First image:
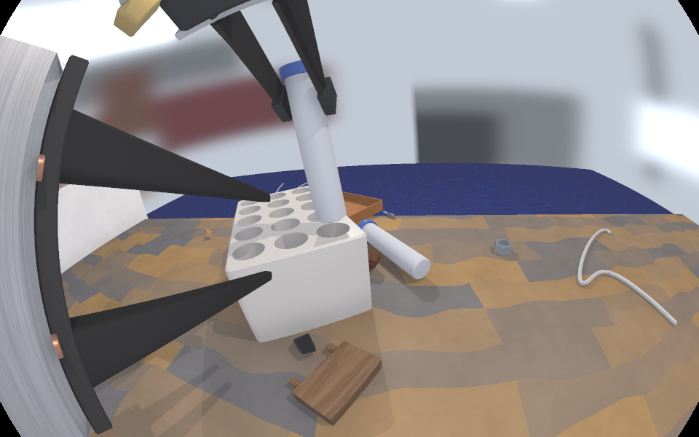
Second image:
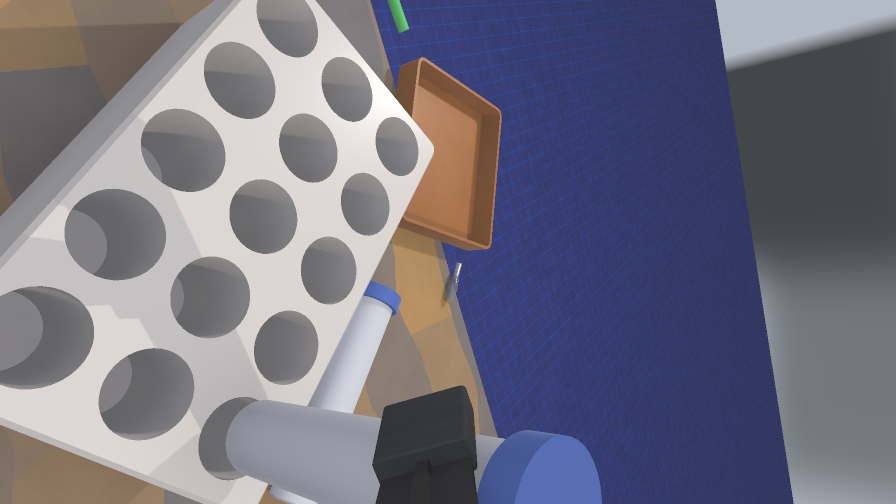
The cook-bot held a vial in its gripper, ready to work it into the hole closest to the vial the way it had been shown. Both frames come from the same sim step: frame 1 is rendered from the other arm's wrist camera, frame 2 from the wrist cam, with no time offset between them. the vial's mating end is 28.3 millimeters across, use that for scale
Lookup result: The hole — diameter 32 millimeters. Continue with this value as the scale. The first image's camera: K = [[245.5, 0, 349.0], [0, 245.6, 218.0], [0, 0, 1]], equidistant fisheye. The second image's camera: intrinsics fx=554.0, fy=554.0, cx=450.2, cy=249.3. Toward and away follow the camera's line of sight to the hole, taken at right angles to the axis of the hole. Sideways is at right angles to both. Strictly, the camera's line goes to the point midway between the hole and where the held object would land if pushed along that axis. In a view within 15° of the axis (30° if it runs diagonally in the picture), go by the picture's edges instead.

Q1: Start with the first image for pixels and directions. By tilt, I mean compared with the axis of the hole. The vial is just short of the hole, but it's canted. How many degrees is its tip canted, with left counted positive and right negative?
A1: -5°

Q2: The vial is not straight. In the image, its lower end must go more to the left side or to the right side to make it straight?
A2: left

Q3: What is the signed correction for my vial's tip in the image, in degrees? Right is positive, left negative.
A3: -5°

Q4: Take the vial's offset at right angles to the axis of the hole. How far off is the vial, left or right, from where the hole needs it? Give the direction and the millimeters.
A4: 1 mm right

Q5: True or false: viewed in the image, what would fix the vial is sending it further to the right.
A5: False

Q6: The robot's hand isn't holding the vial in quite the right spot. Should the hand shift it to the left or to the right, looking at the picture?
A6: It should shift it to the left.

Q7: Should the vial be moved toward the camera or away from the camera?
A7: toward the camera
